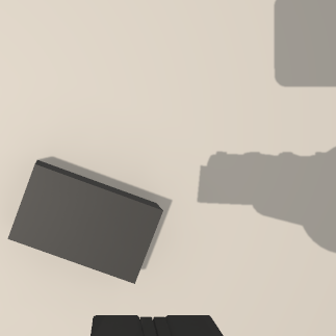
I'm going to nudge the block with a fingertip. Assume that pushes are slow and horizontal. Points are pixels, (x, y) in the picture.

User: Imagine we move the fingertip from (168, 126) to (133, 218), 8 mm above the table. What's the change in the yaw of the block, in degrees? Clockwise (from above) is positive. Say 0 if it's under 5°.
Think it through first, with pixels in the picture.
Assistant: In the picture, it goes mostly down.
The center of mass is at (84, 220).
The push's line passes right of the center of mass.
Pushing down, right of the center of mass, turns it clockwise.
Answer: 32
